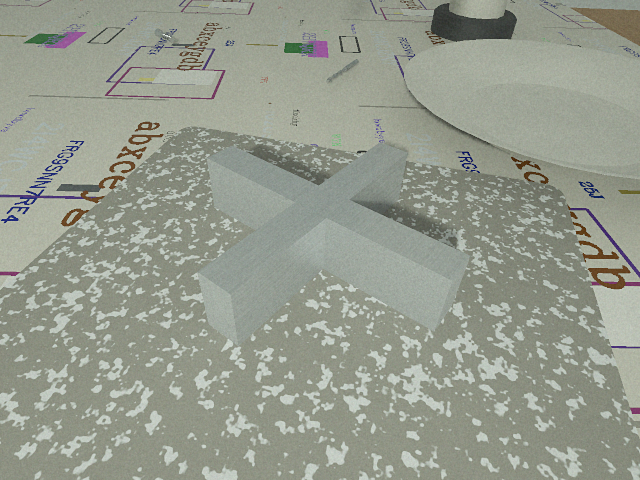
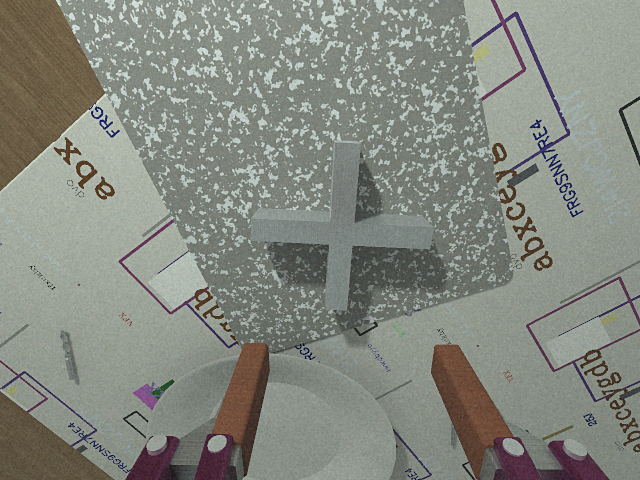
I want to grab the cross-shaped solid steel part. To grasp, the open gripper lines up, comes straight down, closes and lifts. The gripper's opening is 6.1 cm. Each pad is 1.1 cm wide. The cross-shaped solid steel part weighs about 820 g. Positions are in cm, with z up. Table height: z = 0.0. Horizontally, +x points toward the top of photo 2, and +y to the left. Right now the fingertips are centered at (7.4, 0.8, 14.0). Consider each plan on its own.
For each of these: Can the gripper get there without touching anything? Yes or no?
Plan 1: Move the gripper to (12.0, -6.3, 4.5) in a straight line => Yes
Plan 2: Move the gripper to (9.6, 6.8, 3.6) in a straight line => Yes
